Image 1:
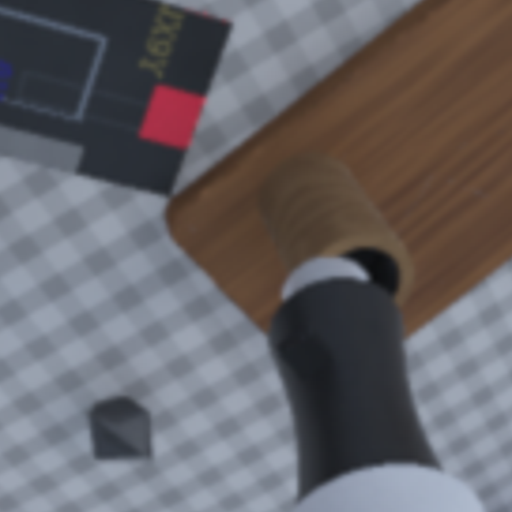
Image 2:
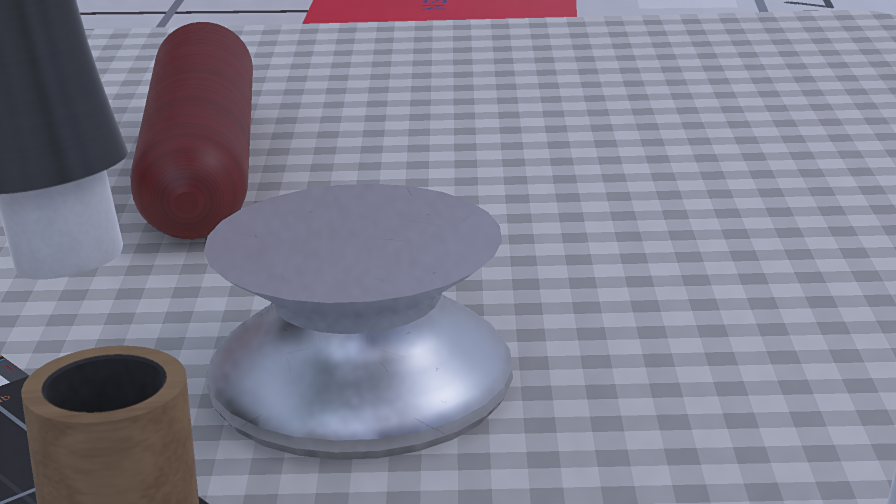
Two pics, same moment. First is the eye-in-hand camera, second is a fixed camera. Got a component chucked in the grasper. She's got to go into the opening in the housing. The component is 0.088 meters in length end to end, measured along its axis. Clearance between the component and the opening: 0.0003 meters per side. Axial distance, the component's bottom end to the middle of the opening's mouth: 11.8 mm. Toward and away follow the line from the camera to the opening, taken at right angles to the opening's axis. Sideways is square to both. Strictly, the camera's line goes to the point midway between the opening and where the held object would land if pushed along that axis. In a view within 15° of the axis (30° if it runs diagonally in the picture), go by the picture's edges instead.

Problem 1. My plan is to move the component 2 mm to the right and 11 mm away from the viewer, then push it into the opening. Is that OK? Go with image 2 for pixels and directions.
Not yet. That move goes the wrong way. Tilt the component's rear end 6° to the right and 7° toward the viewer, pivoting on its tip. Move the component 2 mm to the right and 11 mm toward the viewer. Then push it straight in.
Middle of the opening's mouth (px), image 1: (359, 285)
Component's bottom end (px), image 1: (326, 293)
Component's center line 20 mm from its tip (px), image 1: (342, 365)
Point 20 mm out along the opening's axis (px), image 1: (397, 349)
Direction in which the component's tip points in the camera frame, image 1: [0.00, -0.33, 0.94]
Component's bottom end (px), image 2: (70, 260)
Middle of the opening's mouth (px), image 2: (104, 382)
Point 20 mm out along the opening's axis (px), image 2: (86, 232)
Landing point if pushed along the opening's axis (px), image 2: (80, 344)
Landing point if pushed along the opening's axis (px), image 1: (307, 257)
